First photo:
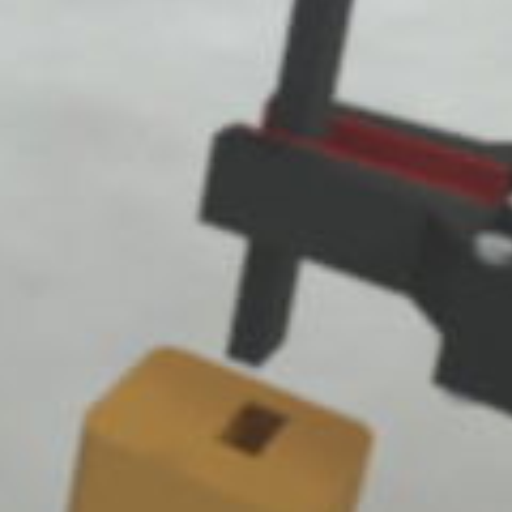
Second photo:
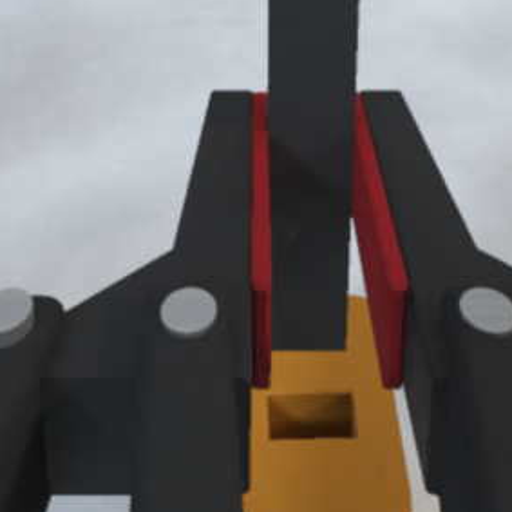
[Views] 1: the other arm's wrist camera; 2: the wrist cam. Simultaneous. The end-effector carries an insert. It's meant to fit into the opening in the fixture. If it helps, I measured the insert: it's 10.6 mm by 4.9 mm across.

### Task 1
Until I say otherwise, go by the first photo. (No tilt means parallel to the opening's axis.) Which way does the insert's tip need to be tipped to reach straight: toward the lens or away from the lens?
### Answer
Away from the lens, by 3°.
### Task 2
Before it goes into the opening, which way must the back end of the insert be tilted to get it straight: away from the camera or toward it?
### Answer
The back end must be tilted 3° toward the camera.
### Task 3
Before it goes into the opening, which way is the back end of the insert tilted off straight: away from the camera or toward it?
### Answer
The back end is tilted 3° away from the camera.
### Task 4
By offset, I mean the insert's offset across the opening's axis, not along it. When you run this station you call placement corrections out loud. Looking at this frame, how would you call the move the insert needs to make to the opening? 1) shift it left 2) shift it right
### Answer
2
